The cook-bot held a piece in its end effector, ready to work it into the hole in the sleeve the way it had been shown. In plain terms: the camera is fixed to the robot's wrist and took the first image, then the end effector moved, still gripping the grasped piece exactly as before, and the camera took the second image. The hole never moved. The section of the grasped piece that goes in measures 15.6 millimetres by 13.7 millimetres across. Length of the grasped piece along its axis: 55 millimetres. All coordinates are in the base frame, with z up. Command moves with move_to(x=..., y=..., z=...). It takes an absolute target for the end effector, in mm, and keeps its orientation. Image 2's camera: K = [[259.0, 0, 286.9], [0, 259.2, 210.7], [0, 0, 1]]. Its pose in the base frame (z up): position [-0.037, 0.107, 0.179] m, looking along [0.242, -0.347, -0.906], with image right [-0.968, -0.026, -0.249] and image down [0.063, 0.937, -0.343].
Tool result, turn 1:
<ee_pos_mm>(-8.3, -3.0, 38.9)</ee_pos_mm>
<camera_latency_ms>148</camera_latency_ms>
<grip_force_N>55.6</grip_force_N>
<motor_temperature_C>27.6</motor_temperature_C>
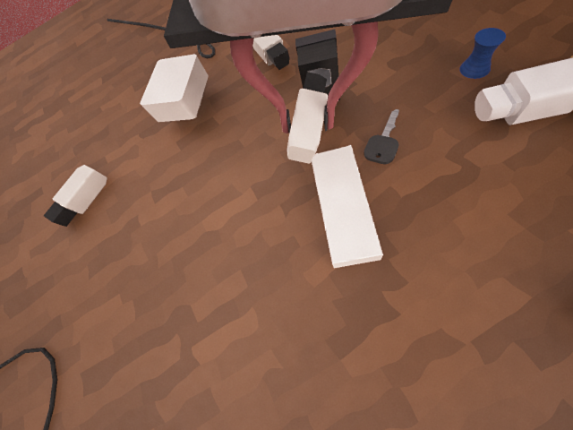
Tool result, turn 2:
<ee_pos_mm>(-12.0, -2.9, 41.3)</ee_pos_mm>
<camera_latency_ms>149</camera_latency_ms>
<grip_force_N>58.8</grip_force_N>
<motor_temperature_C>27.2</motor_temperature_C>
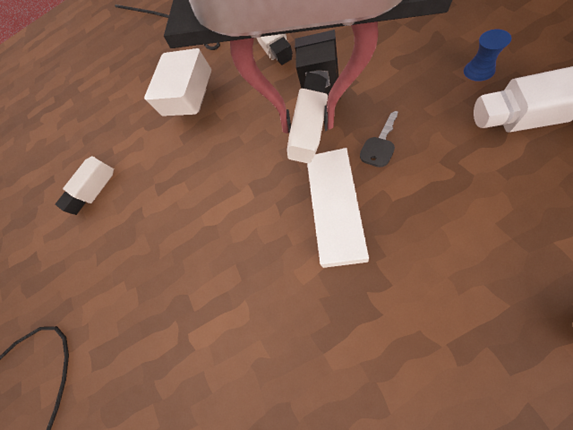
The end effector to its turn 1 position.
move_to(x=-8.3, y=-3.0, z=38.9)
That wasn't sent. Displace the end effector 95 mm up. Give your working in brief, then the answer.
Now at (-12.0, -2.9, 41.3)
Move by (0.0, 0.0, 95.0)
x: -12.0 + 0.0 = -12.0
y: -2.9 + 0.0 = -2.9
z: 41.3 + 95.0 = 136.3
Answer: move_to(x=-12.0, y=-2.9, z=136.3)
